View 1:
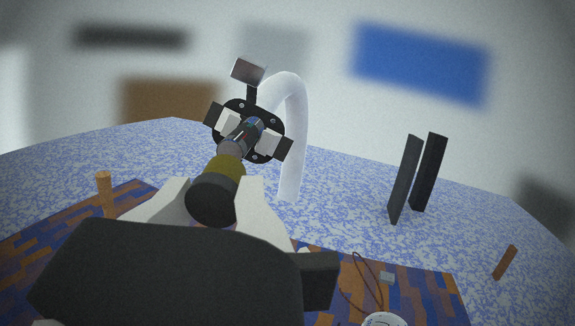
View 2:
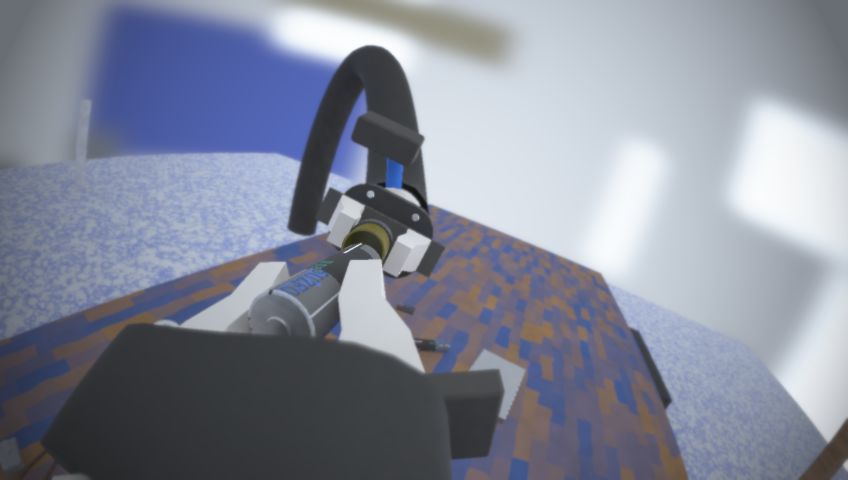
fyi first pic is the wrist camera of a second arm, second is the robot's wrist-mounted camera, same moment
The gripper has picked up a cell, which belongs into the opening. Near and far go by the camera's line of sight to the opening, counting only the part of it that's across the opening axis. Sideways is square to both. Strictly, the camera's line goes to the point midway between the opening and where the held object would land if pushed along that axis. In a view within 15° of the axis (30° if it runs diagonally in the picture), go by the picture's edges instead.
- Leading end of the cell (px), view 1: [229, 153]
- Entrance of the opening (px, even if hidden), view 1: [226, 172]
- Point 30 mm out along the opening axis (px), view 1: [236, 149]
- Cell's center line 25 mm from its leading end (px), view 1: [240, 140]
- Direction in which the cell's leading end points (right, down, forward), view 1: [-0.10, 0.40, -0.91]
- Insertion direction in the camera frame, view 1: [0.02, 0.45, -0.89]
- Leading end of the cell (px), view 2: [360, 265]
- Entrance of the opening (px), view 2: [362, 250]
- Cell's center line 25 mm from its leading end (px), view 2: [338, 282]
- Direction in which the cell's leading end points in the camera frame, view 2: [0.11, -0.15, 0.98]
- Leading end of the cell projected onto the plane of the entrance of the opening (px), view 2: [369, 253]
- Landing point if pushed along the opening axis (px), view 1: [219, 172]

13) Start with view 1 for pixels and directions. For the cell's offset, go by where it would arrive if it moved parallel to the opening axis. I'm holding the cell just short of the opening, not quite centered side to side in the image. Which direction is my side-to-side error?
Leftward.

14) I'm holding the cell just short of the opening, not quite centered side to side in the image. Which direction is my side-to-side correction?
Rightward.
